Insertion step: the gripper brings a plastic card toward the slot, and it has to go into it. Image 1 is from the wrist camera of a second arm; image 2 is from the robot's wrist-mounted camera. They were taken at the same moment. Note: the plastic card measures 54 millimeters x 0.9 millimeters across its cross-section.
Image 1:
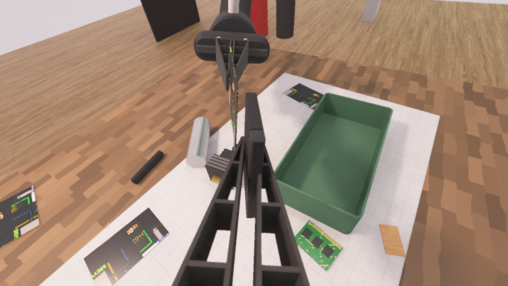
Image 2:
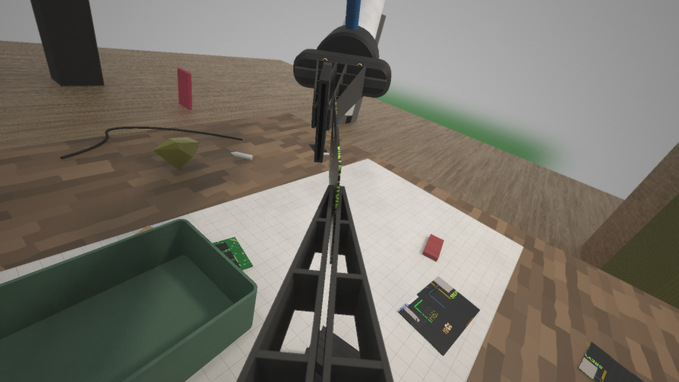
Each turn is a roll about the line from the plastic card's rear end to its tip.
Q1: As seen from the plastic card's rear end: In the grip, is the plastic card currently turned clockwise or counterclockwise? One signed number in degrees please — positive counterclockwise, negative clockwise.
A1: 0
